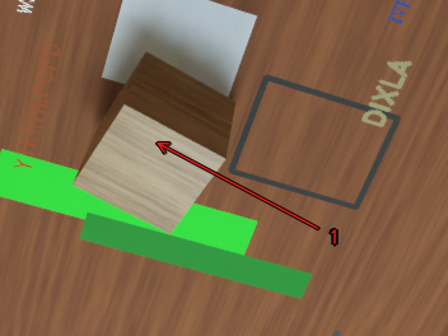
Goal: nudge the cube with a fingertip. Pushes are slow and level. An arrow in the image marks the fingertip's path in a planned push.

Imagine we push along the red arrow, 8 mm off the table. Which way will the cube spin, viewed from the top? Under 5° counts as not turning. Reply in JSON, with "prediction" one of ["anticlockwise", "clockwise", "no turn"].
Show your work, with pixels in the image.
The push goes from [318, 228] to [158, 143].
In the image, it goes mostly left.
The center of mass is at [158, 141]. Projected to the push's height, it's at [162, 127].
The push's line passes below the center of mass.
Pushing left, below the center of mass, turns it clockwise.
Answer: {"prediction": "clockwise"}
